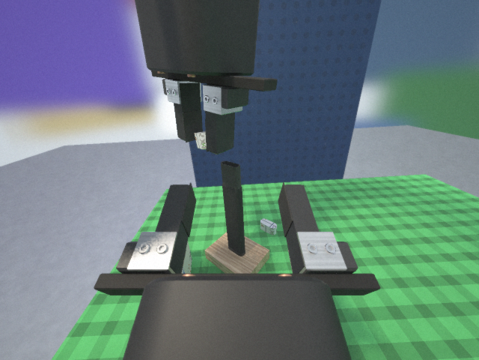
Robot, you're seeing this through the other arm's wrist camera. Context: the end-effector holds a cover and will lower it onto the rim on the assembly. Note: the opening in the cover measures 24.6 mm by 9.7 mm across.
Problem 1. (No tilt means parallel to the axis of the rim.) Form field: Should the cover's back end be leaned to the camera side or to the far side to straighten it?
The back end should be leaned 8° to the camera side.

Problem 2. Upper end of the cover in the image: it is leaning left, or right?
left

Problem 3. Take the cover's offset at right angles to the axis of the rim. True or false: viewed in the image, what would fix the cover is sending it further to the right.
True

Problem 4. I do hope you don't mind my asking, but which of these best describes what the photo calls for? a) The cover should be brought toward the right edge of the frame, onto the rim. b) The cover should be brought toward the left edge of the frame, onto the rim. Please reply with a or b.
a

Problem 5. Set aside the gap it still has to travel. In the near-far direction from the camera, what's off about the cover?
It's too near the camera.

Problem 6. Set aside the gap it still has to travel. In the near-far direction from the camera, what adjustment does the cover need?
Move it farther from the camera.

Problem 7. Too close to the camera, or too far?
Too close.
